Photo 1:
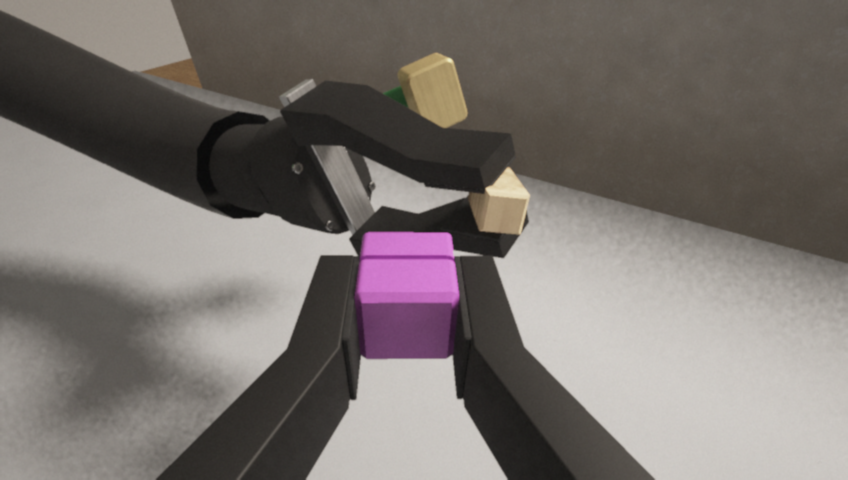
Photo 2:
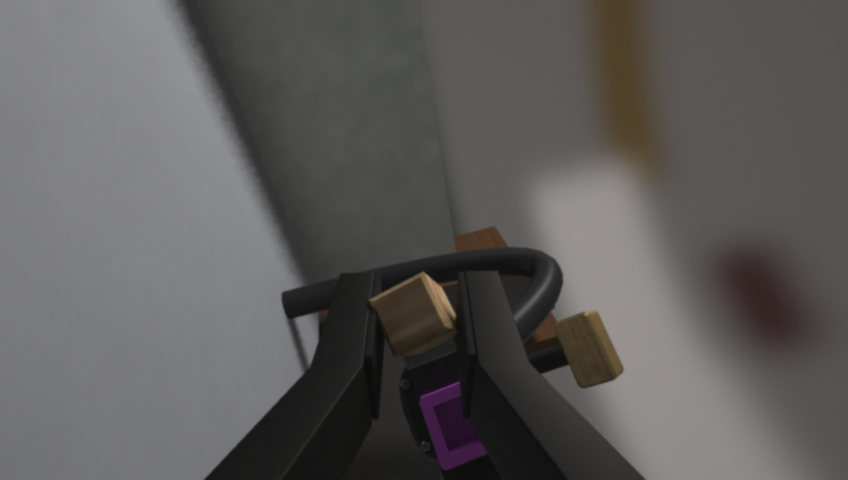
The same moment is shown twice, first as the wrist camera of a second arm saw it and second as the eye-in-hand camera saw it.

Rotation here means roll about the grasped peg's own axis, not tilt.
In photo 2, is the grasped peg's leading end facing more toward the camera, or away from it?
Away
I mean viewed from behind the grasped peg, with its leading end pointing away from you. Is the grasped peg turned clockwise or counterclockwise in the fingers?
Counterclockwise
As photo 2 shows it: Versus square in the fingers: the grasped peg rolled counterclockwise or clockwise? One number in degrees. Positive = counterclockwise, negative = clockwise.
25
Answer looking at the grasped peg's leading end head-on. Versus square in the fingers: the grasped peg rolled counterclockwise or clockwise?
Clockwise
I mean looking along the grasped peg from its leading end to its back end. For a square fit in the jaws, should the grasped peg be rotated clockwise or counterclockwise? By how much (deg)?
Counterclockwise, 25°
